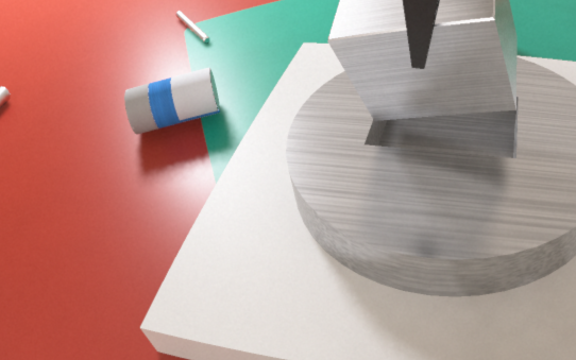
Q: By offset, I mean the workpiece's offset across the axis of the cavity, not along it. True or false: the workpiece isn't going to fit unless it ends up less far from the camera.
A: True

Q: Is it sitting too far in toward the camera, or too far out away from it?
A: Too far out away from it

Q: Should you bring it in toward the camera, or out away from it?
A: In toward the camera

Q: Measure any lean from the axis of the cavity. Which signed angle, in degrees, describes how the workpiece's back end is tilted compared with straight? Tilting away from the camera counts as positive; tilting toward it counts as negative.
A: -17°

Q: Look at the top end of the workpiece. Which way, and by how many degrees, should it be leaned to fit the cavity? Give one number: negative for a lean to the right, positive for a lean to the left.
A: -14°

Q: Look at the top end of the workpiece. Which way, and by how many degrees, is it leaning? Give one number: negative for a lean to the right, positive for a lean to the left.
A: +14°

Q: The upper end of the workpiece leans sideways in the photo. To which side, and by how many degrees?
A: Left, 14°
